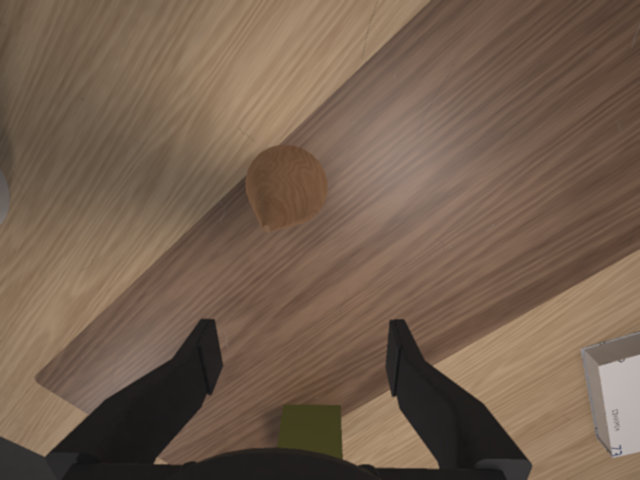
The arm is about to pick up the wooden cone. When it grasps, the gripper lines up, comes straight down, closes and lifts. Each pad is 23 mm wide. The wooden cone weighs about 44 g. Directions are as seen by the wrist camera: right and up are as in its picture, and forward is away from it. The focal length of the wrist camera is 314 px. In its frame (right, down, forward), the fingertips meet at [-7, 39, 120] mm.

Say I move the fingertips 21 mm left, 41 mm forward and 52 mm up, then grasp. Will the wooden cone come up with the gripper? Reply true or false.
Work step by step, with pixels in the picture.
Open fingertips: [205, 215] and [329, 214]
Their height above the table: 64 mm
Way in: clear.
The fingers overlap it by 15 mm from their tips.
Width at the pads: 13 mm
Once gripped, the pads press on it about 20° from head-on.
Weight: about 44 g
Center of mass: [282, 195], 0 mm horizontally from the middle of where it's gripped
The pads can hold that.
Answer: true

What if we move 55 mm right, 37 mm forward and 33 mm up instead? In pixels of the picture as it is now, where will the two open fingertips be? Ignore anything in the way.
[352, 252] and [482, 251]

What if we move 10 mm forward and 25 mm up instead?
[227, 275] and [382, 275]
